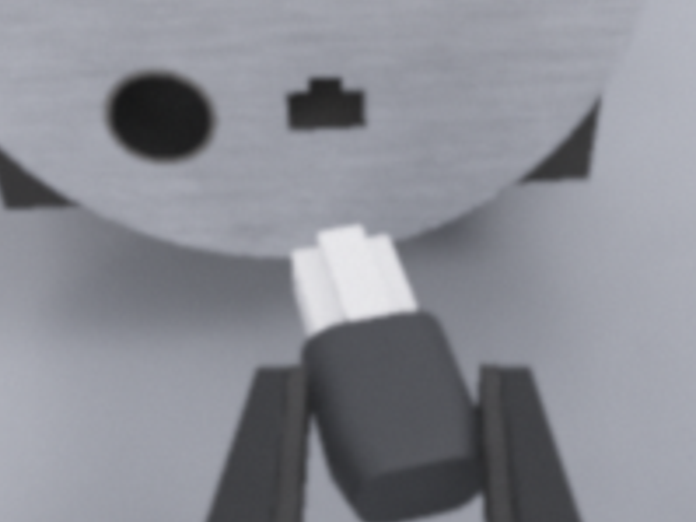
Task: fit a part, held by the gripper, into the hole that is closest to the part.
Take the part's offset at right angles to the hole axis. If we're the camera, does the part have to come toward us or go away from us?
away from us
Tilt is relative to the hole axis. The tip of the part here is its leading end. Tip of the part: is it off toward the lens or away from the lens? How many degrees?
Toward the lens, 2°
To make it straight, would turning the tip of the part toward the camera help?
No
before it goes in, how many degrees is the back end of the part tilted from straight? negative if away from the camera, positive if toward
-2°
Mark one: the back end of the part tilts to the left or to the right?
right
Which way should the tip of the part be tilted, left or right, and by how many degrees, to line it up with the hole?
Right, 10 degrees
